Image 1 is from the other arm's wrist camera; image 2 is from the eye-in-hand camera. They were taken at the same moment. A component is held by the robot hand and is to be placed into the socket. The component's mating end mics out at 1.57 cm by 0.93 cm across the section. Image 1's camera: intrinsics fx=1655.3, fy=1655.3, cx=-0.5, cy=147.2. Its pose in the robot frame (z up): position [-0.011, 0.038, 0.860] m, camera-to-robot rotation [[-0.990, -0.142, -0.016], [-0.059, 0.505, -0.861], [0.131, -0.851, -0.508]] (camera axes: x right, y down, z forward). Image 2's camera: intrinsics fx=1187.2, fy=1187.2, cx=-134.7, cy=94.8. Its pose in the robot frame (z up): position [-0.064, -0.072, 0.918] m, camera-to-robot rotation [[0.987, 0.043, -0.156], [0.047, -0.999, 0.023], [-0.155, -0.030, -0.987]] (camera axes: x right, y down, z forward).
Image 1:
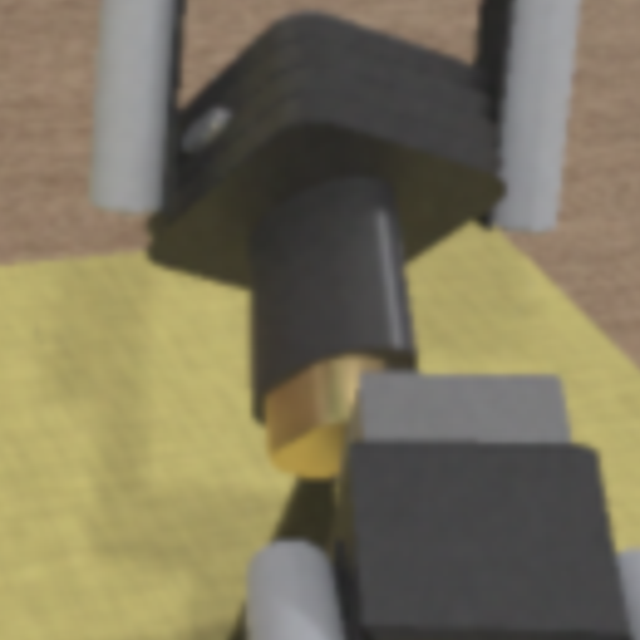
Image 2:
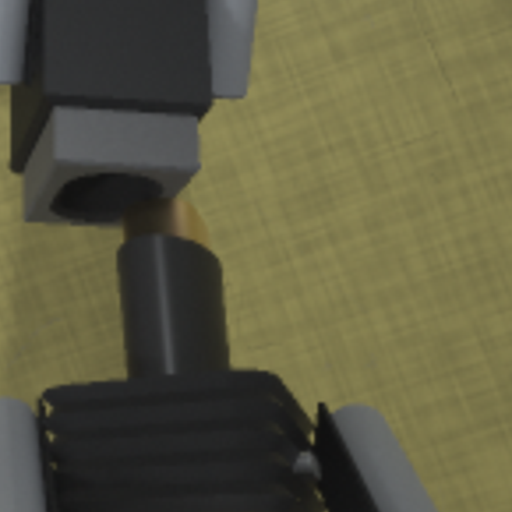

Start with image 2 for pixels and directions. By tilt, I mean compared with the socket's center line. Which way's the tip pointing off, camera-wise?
Away from the camera.

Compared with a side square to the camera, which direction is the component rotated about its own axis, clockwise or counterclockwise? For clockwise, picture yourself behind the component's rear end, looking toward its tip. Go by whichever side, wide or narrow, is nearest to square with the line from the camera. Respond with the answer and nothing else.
Counterclockwise

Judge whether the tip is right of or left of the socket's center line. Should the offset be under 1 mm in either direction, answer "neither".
Right

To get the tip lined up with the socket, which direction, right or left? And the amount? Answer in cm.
Left, 0.7 cm

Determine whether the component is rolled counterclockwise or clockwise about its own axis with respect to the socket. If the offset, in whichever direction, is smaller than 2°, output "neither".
Counterclockwise

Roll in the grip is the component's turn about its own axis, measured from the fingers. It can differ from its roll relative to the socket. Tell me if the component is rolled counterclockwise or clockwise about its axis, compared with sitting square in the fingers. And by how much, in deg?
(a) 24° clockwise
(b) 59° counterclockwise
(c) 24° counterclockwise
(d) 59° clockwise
c

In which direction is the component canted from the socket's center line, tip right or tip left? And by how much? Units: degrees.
Left, 2°

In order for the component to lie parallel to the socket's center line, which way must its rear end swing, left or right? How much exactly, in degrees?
Left, 2°

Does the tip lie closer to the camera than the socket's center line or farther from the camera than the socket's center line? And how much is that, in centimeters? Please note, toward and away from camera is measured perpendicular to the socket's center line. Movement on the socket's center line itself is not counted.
Farther, 0.7 cm

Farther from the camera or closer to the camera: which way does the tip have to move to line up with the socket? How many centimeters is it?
Closer, 0.7 cm

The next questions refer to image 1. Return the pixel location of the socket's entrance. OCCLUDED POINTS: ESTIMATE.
(439, 435)

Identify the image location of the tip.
(336, 449)

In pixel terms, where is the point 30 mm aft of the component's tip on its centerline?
(315, 175)

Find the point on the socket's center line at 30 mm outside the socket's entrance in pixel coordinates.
(408, 168)

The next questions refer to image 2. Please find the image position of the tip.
(165, 220)

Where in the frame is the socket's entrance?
(105, 199)

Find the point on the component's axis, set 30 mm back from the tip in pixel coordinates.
(187, 462)

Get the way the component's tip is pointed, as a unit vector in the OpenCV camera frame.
[0.04, -0.88, 0.48]

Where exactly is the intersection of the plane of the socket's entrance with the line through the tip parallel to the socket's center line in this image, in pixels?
(164, 215)

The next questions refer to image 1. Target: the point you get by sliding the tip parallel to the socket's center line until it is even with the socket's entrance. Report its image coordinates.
(337, 456)

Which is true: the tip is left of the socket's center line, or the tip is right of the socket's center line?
Left

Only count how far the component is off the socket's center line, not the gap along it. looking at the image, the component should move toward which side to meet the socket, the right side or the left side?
the right side

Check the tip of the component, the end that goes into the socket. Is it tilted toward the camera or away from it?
Away from it

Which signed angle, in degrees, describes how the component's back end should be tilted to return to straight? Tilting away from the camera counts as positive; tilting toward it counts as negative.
+5°
